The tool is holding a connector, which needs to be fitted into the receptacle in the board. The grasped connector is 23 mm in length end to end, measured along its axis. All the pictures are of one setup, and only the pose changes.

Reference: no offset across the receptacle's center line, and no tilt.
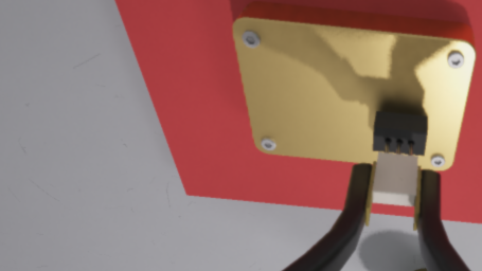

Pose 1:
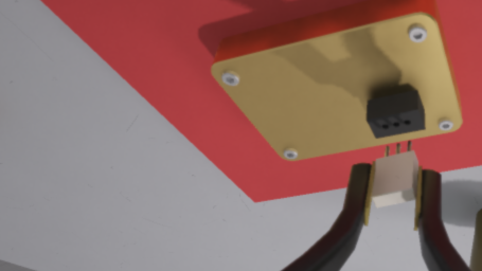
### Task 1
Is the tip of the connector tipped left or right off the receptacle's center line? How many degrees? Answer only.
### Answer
Right, 3 degrees
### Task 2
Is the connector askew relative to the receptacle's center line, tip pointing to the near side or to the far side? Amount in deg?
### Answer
Far side, 13 degrees
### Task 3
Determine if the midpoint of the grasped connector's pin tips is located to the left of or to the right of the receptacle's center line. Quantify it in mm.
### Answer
Right, 0.8 mm
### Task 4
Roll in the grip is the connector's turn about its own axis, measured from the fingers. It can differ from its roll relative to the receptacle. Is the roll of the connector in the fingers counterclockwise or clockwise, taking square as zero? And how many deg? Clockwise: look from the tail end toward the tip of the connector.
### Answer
Counterclockwise, 23 degrees
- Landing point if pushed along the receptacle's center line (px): (398, 129)
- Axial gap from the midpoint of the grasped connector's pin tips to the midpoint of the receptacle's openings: 6.2 mm

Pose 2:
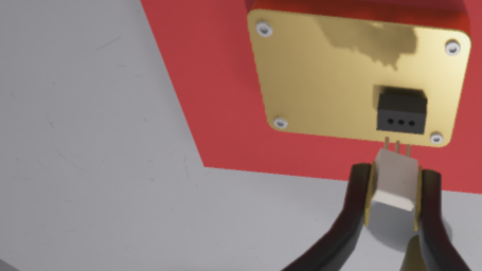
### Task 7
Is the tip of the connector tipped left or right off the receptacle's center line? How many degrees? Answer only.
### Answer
Left, 2 degrees
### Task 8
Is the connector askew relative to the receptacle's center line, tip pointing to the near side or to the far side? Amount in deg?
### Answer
Far side, 1 degree
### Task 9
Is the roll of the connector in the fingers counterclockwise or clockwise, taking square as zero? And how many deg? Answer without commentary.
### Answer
Clockwise, 19 degrees
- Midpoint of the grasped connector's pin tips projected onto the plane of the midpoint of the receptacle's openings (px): (401, 109)
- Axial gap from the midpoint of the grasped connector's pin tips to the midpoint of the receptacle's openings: 15.1 mm

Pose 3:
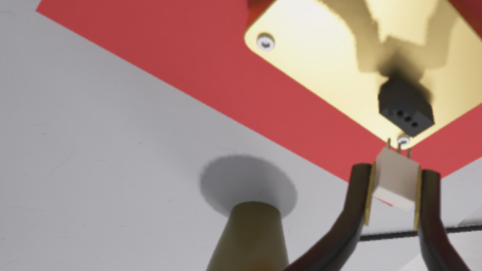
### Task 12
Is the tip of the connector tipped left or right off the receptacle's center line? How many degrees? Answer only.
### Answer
Right, 7 degrees
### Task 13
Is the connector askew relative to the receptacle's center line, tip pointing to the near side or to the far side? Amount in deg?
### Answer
Far side, 11 degrees
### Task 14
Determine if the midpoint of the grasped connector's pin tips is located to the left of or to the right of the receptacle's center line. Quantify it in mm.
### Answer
Left, 3.3 mm
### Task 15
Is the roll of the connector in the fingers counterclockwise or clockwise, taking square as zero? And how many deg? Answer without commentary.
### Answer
Clockwise, 26 degrees
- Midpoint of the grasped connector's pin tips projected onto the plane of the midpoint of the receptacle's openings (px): (397, 125)
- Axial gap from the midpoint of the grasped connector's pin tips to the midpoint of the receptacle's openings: 7.5 mm

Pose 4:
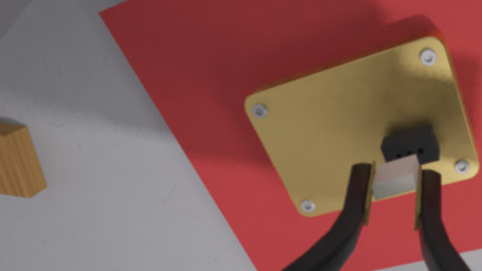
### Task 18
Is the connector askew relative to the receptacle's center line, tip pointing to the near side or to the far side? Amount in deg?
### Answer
Far side, 7 degrees
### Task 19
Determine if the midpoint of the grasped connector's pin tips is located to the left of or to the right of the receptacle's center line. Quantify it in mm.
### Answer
Left, 2.1 mm
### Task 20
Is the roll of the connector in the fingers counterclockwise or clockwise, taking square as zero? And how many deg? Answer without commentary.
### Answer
Counterclockwise, 24 degrees
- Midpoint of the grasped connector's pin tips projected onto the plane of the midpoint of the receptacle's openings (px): (402, 157)
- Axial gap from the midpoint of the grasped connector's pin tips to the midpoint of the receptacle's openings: 1.1 mm

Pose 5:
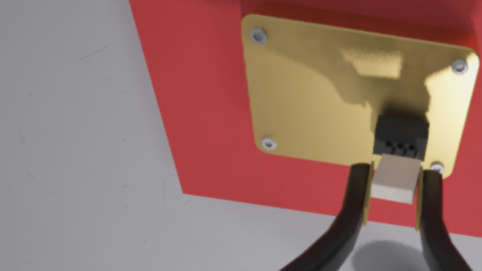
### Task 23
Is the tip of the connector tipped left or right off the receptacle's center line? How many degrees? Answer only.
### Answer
Right, 5 degrees
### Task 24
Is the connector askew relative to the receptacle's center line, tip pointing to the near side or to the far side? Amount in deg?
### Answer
Far side, 7 degrees
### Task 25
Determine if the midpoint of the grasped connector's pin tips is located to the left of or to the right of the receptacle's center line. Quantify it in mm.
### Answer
Right, 1.8 mm
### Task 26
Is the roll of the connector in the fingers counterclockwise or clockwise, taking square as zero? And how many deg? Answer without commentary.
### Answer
Clockwise, 1 degree
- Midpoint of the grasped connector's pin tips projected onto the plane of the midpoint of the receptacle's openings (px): (405, 150)
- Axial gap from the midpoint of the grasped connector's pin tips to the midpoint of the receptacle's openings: 0.5 mm

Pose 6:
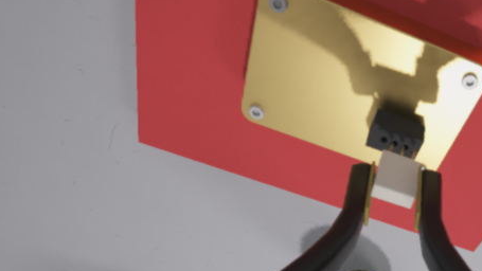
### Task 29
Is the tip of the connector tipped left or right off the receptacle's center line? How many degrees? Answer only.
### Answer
Right, 2 degrees
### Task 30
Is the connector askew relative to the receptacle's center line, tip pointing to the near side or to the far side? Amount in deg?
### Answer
Far side, 3 degrees
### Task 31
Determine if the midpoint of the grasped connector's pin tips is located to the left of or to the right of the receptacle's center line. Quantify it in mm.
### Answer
Right, 2.7 mm
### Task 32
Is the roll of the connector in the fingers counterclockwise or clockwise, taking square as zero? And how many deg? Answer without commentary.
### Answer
Clockwise, 14 degrees
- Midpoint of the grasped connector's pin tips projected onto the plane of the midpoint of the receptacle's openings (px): (403, 143)
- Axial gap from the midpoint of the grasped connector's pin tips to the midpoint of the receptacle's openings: 2.2 mm
